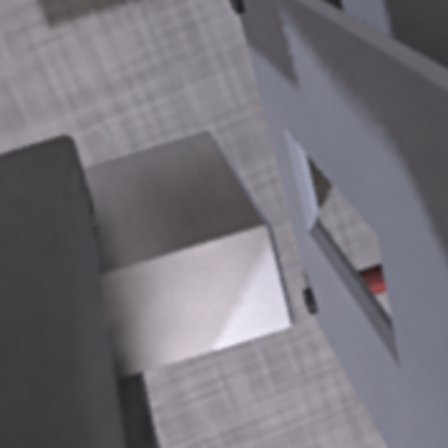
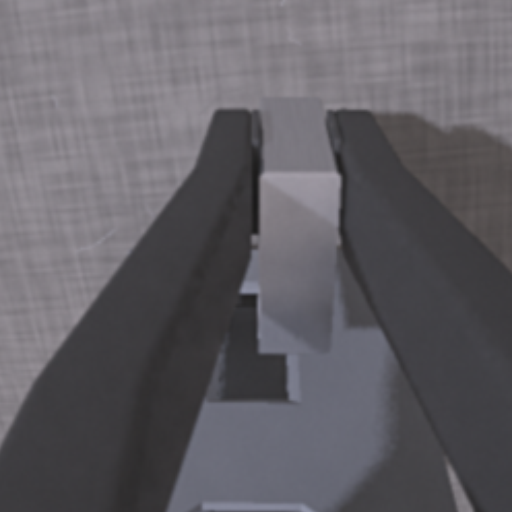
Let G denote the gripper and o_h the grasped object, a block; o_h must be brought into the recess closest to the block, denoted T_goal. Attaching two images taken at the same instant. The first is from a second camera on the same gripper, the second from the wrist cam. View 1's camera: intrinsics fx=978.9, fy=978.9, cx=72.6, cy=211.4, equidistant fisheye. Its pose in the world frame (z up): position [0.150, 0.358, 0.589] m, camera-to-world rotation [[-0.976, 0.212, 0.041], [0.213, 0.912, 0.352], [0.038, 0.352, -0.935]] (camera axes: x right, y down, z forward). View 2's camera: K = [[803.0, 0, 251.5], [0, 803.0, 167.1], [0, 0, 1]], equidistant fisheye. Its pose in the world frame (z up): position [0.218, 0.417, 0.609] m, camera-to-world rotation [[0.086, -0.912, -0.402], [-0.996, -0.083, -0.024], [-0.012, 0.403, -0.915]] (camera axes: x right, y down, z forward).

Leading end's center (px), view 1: (249, 214)
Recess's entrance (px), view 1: (336, 233)
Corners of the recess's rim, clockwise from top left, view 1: (289, 143), (373, 245), (392, 345), (308, 224)
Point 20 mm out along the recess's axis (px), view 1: (187, 279)
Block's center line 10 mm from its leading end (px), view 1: (171, 238)
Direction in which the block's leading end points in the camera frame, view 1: [0.95, -0.29, -0.07]
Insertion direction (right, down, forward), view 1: [0.95, -0.29, -0.07]
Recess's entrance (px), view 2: (254, 336)
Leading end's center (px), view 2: (290, 298)
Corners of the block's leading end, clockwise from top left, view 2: (260, 252), (313, 251), (326, 353), (262, 354)
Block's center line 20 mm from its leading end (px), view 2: (293, 205)
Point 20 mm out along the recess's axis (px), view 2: (254, 250)
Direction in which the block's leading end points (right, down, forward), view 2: [0.00, 0.92, 0.40]
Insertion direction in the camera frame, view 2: [0.00, 0.92, 0.40]
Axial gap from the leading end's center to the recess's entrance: 11 mm
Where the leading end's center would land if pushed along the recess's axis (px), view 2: (289, 342)
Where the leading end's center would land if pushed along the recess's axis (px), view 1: (330, 189)

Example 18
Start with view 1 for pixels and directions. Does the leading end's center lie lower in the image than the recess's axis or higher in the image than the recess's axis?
Higher

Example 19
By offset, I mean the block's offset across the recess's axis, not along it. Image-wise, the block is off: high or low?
High

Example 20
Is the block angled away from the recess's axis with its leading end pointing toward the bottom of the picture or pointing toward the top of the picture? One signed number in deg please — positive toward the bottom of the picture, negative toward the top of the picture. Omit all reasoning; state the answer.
0.0

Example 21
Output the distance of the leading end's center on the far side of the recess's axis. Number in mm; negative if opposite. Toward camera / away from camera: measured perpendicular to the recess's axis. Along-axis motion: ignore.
-5

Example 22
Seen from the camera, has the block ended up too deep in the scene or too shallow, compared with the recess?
Too shallow

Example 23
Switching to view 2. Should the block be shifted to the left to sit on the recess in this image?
Yes

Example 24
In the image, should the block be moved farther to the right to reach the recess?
No
